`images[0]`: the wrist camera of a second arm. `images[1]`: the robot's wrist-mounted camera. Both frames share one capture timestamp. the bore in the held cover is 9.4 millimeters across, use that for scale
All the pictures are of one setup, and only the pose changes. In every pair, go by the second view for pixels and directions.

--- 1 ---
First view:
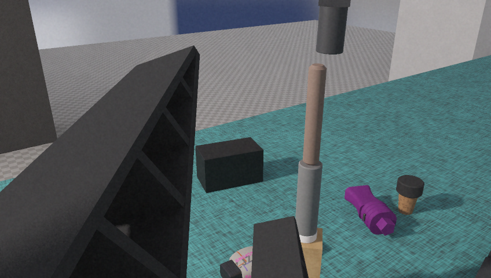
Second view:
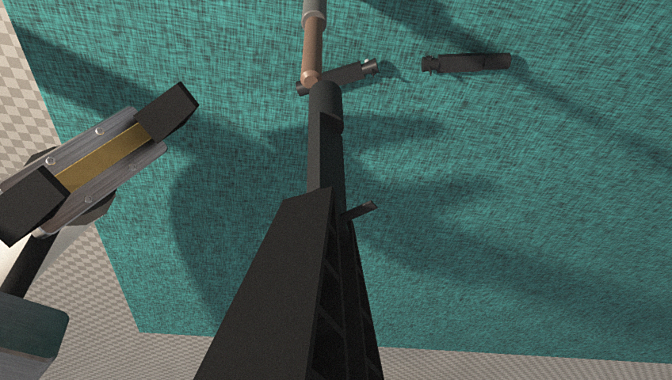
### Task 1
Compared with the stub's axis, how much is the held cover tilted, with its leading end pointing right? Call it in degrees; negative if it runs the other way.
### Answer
-1
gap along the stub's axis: 6.0 mm

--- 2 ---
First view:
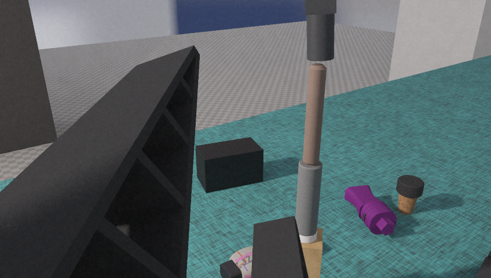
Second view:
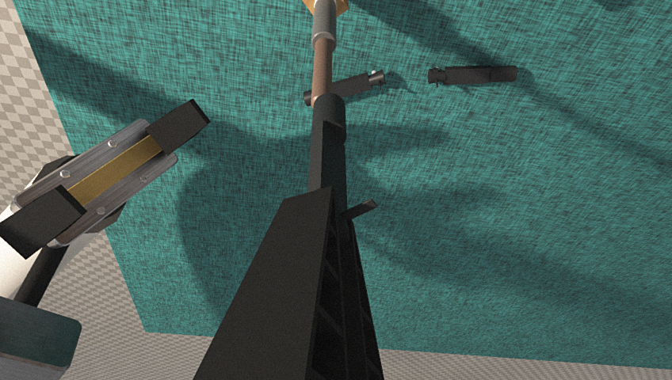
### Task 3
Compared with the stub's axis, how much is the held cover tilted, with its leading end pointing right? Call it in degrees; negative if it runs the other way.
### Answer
0
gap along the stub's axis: 2.2 mm

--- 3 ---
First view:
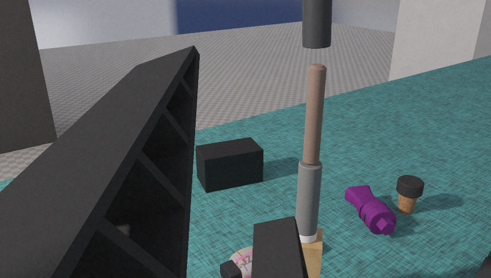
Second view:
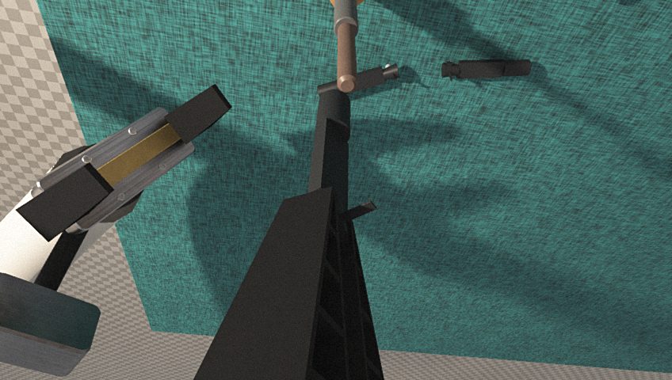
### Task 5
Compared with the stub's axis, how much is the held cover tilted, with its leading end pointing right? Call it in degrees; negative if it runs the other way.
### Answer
1
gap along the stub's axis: 10.5 mm

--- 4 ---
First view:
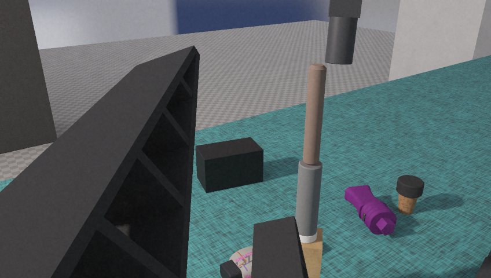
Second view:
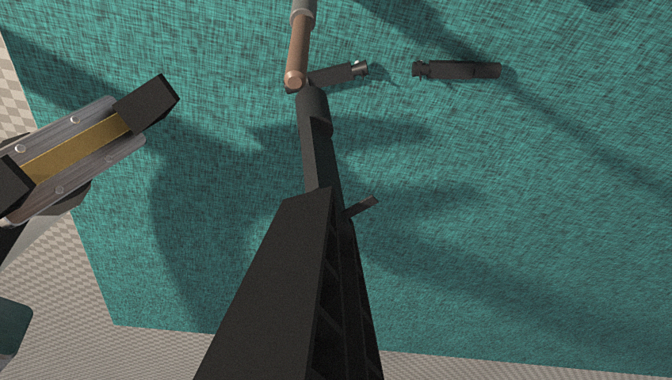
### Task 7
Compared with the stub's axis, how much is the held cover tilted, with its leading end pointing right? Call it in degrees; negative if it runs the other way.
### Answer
-7
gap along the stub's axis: 1.0 mm

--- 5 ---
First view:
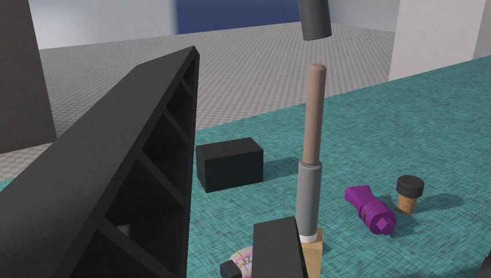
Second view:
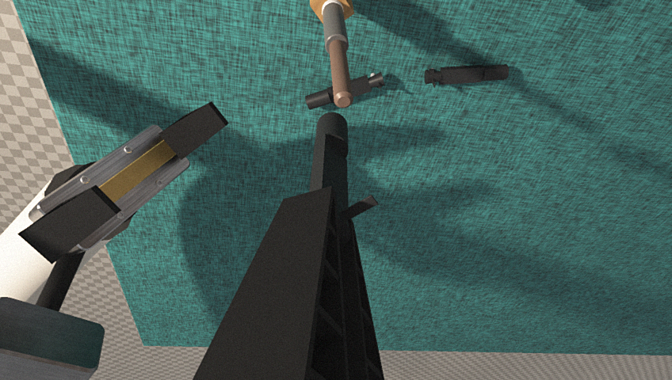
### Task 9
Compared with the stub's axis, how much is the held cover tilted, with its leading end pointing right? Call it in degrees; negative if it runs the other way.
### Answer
3
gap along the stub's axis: 14.6 mm

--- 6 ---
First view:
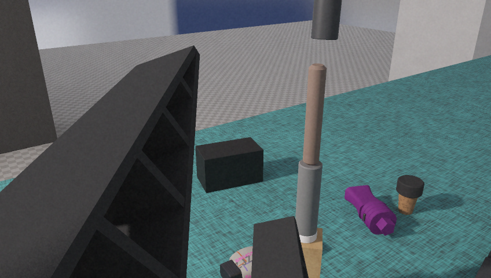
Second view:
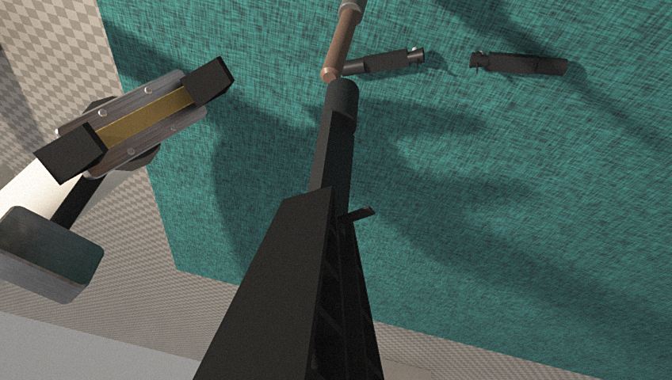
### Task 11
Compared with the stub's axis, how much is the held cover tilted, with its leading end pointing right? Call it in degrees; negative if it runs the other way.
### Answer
-5
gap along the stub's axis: 11.6 mm
